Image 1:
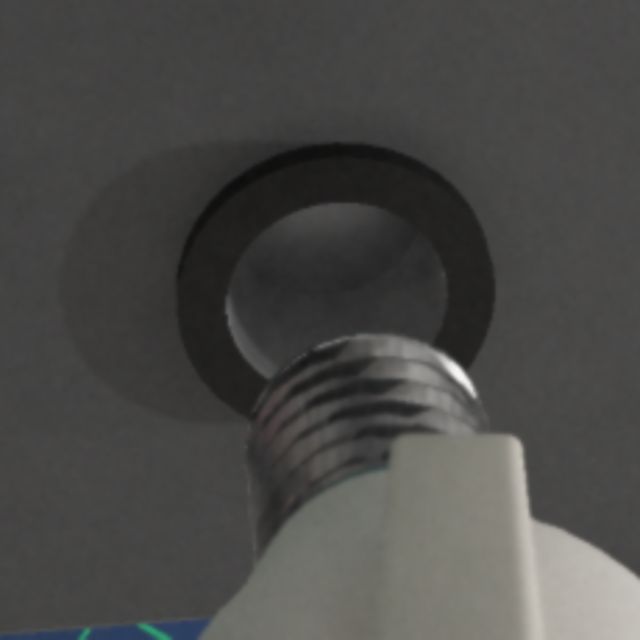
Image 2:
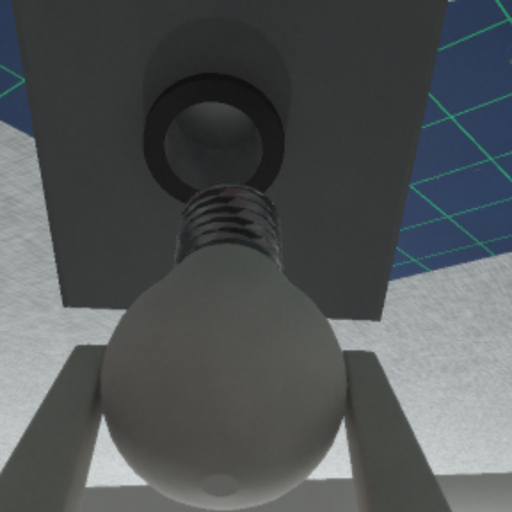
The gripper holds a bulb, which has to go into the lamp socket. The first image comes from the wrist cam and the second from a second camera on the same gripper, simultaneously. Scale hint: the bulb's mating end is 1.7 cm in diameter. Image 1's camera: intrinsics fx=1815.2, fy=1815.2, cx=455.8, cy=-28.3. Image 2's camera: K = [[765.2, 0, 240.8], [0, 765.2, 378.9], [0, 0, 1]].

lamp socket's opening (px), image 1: (337, 301)
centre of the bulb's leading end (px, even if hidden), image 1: (364, 431)
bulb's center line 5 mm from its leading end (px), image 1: (372, 472)
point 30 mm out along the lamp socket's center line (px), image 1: (371, 528)
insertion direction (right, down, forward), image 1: [-0.14, -0.34, 0.93]
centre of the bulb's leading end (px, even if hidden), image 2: (230, 224)
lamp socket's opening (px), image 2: (213, 149)
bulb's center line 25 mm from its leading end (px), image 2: (226, 326)
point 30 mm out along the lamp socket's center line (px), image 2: (203, 241)
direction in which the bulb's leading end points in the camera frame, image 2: [0.01, -0.72, 0.69]
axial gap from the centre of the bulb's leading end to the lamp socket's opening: 24.7 mm
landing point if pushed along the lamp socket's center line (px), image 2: (235, 150)
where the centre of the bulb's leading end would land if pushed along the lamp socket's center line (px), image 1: (337, 257)
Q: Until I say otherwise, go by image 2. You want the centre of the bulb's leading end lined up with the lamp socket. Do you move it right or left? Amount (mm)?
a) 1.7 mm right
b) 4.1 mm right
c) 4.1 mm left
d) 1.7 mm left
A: c
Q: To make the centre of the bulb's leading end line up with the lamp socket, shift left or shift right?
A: left
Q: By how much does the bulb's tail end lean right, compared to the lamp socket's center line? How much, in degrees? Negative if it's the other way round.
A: 1
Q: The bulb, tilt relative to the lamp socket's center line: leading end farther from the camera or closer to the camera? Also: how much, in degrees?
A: 1° closer
